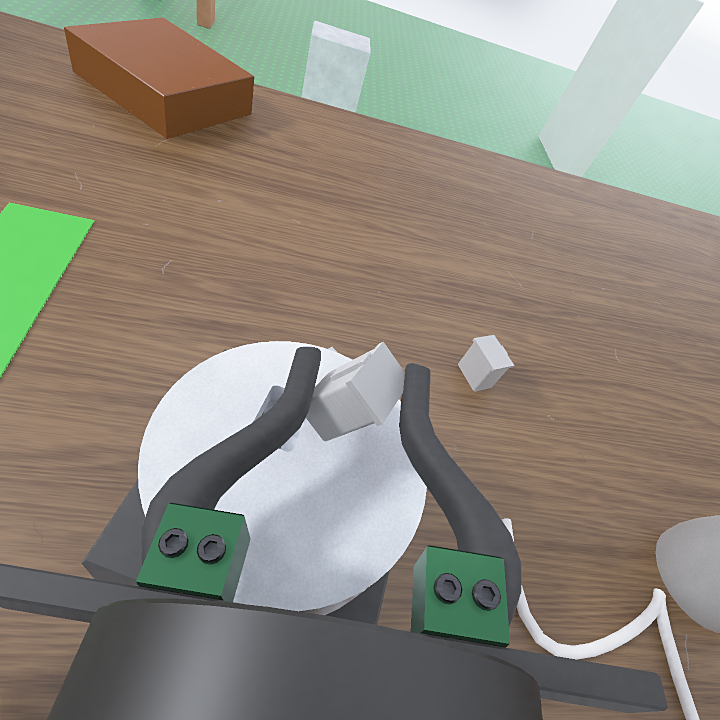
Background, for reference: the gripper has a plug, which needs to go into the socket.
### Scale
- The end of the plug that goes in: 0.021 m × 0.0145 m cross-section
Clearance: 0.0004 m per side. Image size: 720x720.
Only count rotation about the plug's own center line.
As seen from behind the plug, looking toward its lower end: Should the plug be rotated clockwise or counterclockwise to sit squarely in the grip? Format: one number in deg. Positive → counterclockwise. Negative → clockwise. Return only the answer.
25.8

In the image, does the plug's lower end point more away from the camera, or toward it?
Away
